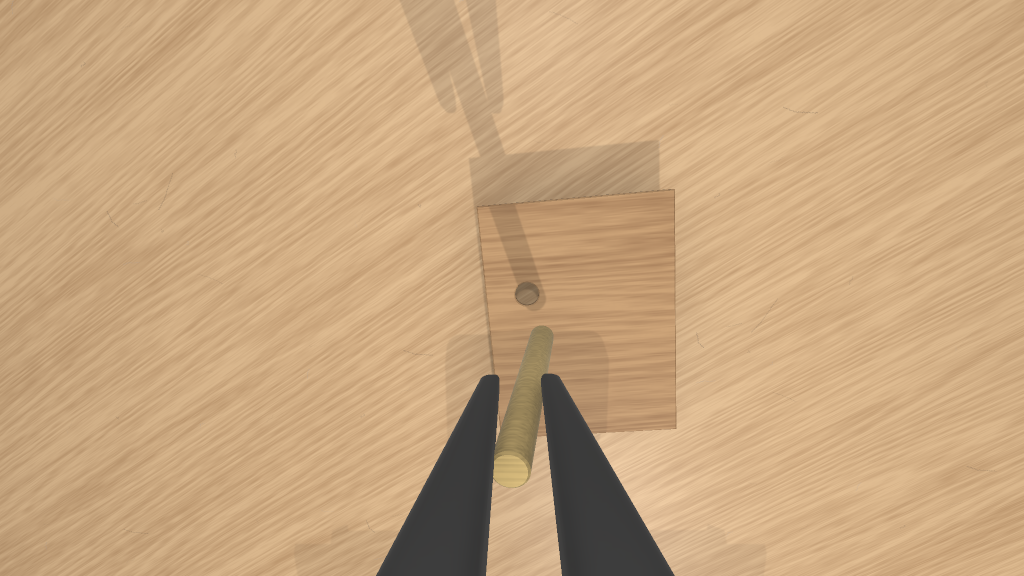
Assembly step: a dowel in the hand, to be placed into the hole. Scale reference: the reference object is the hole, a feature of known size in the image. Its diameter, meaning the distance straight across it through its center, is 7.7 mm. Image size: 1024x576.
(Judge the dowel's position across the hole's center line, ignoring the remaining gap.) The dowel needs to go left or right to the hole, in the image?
Left
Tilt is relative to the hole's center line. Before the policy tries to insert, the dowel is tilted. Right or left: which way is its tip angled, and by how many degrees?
Right, 6 degrees
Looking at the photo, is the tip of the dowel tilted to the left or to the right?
To the right.
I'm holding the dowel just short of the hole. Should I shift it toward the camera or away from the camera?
I should shift it toward the camera.
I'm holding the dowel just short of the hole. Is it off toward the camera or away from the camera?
It's off away from the camera.
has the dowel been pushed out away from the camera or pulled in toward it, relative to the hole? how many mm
pushed out away from the camera, 11.0 mm
